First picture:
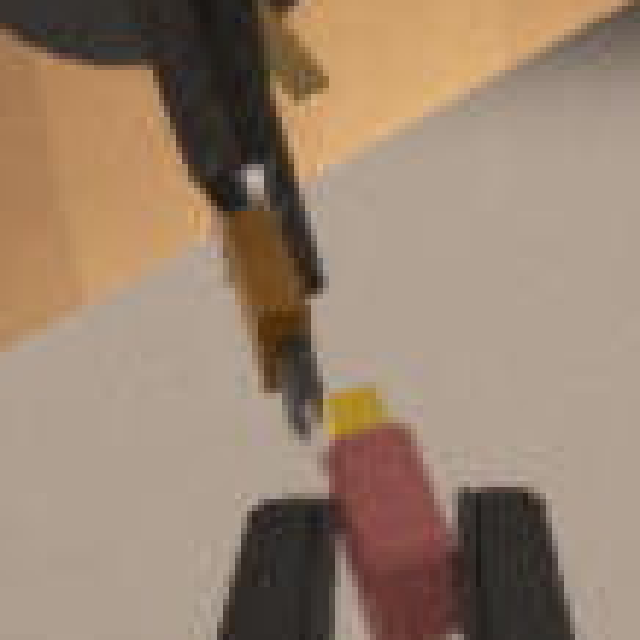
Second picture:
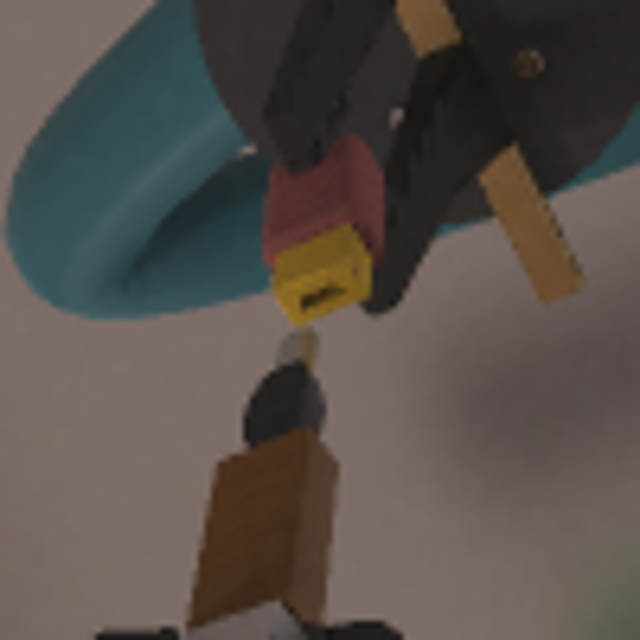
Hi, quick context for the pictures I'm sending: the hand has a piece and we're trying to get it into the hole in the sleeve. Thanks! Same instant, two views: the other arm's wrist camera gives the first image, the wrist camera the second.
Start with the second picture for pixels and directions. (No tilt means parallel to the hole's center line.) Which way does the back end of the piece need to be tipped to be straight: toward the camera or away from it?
The back end needs to be tipped toward the camera.

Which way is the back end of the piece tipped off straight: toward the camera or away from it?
The back end is tipped away from the camera.

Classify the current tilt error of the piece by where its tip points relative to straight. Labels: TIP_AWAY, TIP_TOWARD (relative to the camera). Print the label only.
TIP_TOWARD

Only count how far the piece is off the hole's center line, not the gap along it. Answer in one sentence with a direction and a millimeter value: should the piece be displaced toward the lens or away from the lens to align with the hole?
It should be displaced 5 mm toward the lens.

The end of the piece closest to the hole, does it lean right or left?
It leans right.

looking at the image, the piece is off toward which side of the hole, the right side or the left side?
the left side

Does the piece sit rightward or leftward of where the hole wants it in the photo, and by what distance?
Leftward, 2 mm

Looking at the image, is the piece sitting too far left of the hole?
Yes
